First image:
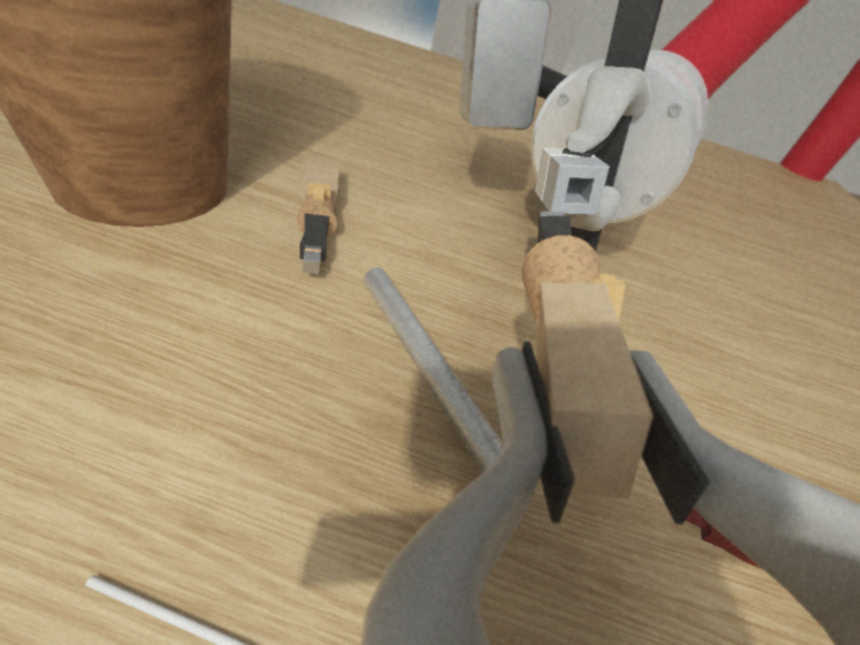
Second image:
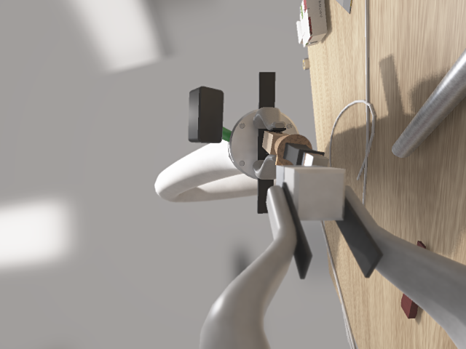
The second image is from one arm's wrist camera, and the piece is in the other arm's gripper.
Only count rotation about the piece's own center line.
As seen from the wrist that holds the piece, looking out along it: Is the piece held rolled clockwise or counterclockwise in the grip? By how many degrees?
counterclockwise, 7 deg
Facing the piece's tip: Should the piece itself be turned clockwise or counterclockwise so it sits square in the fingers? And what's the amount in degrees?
counterclockwise, 7 deg
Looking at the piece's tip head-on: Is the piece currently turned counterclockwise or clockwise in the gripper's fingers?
clockwise
